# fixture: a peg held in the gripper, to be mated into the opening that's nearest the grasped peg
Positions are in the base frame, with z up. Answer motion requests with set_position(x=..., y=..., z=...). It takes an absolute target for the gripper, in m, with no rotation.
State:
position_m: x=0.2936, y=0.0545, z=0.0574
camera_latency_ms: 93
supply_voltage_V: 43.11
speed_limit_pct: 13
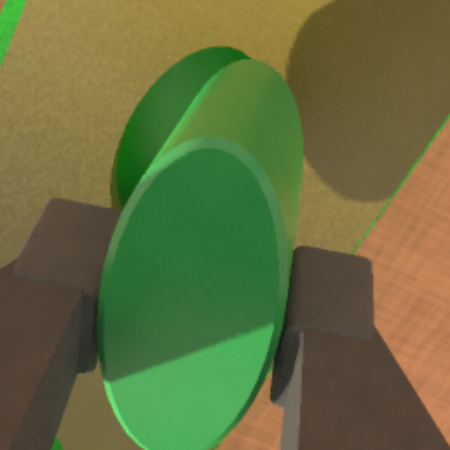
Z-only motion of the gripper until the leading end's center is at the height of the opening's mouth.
set_position(x=0.2936, y=0.0545, z=0.0491)
